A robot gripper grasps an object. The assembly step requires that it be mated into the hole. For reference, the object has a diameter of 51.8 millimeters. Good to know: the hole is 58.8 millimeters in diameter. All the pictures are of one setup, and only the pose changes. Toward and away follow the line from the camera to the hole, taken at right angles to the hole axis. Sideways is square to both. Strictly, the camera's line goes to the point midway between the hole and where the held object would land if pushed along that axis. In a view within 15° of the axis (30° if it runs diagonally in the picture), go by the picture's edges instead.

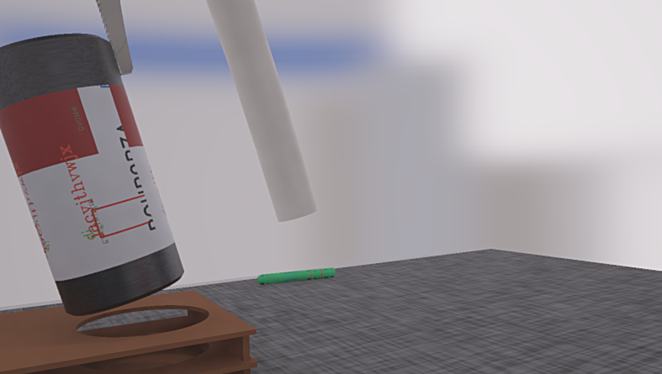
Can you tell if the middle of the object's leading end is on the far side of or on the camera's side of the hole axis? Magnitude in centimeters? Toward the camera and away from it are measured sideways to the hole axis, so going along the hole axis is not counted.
0.8 cm to the camera's side
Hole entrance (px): (145, 319)
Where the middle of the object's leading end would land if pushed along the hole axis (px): (129, 325)

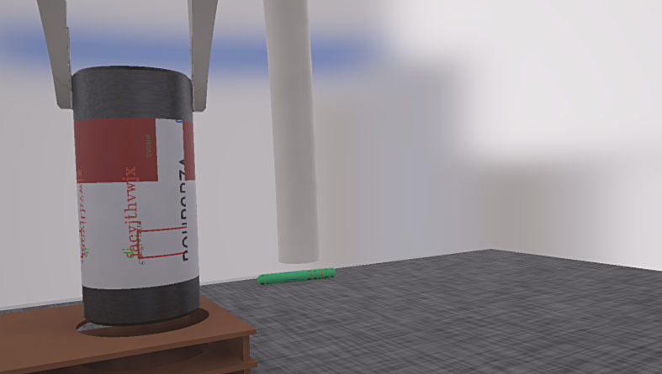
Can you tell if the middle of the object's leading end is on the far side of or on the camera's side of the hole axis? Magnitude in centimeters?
0.1 cm to the far side
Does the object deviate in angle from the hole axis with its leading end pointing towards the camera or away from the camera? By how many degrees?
0 degrees
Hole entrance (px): (145, 319)
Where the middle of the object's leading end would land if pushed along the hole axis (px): (144, 318)

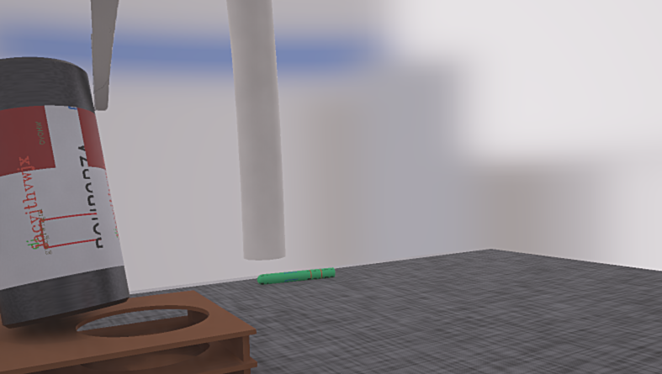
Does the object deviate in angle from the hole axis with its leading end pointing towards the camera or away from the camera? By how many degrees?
10 degrees towards
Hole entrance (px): (145, 319)
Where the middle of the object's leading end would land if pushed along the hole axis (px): (70, 327)

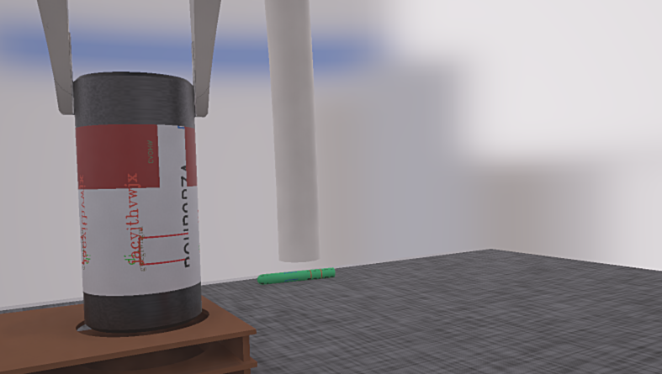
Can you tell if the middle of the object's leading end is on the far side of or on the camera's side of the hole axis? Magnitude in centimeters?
0.0 cm
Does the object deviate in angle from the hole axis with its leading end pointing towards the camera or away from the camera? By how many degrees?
0 degrees
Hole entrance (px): (145, 319)
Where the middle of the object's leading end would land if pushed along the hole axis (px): (145, 319)

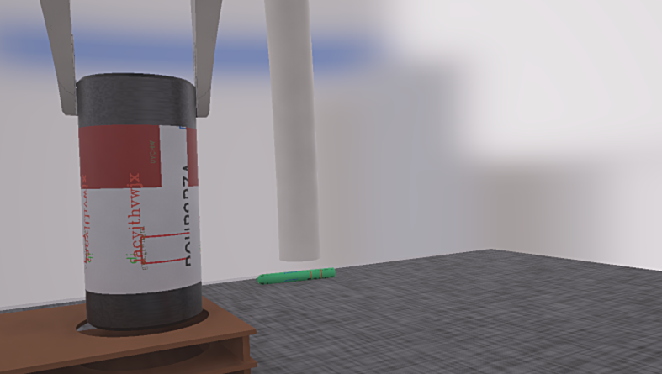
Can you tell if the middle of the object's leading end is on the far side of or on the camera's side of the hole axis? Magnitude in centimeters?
0.3 cm to the far side
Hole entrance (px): (145, 319)
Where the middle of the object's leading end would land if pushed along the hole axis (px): (146, 317)
